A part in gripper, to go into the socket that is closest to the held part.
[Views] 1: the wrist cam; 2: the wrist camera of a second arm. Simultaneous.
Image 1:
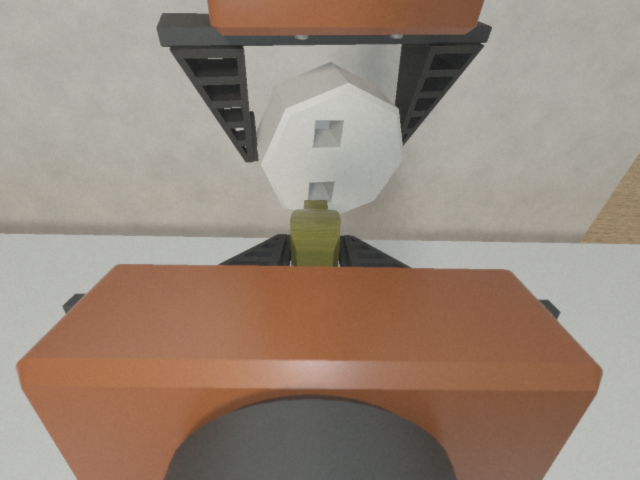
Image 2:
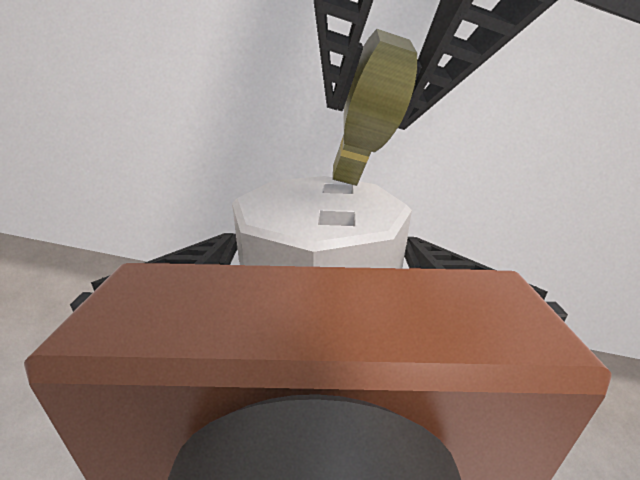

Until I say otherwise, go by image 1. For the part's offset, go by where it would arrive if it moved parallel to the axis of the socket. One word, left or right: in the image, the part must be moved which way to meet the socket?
right

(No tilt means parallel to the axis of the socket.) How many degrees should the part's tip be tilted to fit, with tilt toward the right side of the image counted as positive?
-8°

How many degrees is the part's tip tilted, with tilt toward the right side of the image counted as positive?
8°

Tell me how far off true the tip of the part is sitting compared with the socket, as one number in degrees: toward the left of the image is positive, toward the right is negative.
-8°

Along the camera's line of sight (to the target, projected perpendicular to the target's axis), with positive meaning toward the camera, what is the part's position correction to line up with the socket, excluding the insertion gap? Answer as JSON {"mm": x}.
{"mm": 6.3}

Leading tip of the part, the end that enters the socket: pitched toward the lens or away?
Away

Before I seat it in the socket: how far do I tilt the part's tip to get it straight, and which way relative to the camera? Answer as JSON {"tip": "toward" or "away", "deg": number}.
{"tip": "toward", "deg": 20}

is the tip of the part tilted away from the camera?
yes
